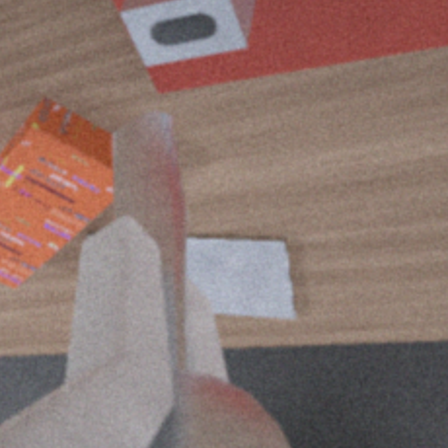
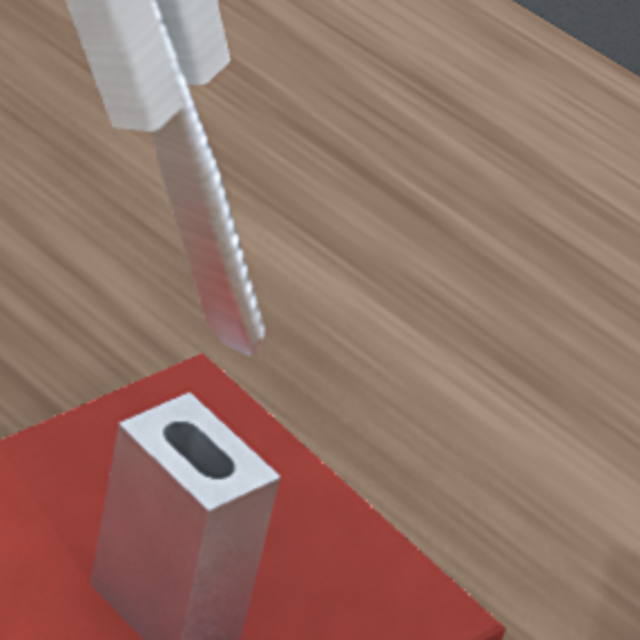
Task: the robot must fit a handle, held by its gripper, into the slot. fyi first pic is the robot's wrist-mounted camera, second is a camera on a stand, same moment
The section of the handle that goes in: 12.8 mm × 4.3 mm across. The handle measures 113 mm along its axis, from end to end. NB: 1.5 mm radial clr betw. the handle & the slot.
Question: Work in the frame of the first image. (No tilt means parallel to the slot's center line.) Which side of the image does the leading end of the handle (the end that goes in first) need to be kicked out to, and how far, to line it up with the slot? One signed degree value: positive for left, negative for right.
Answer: -9.6°
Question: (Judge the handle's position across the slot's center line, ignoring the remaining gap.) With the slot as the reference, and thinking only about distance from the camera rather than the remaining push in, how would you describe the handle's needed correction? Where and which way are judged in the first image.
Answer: Closer to the camera
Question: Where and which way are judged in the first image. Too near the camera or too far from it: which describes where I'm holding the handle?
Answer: Too far from it.
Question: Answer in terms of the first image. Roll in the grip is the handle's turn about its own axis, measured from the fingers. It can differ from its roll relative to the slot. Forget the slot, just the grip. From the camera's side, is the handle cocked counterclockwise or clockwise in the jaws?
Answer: clockwise
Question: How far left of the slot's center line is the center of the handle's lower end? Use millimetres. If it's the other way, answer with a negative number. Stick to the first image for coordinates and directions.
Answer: 3.4
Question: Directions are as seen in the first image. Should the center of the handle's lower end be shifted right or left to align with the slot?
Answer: Right
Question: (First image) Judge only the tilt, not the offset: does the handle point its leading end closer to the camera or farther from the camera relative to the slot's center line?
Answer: Farther
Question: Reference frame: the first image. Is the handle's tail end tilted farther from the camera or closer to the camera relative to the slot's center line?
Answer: Closer
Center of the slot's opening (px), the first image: [183, 30]
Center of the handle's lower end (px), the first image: [141, 121]
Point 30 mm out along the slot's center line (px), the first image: [157, 126]
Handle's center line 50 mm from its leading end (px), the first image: [154, 272]
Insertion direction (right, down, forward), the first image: [0.25, -0.78, 0.57]
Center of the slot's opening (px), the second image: [198, 449]
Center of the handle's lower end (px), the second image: [241, 345]
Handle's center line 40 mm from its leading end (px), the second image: [181, 144]
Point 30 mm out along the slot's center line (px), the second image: [226, 321]
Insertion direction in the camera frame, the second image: [-0.03, 0.76, 0.65]
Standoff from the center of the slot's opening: 27.6 mm
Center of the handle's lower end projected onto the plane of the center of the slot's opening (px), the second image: [215, 463]
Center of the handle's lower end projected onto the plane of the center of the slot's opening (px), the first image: [166, 34]
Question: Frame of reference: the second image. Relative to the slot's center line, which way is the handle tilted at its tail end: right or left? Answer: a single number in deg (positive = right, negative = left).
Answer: -23.3
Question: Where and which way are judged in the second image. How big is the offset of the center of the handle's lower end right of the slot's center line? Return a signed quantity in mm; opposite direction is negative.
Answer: 3.3
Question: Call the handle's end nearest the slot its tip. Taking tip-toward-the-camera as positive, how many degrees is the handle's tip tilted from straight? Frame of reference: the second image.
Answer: 3.7 degrees
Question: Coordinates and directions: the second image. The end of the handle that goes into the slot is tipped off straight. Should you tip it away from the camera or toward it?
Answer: away
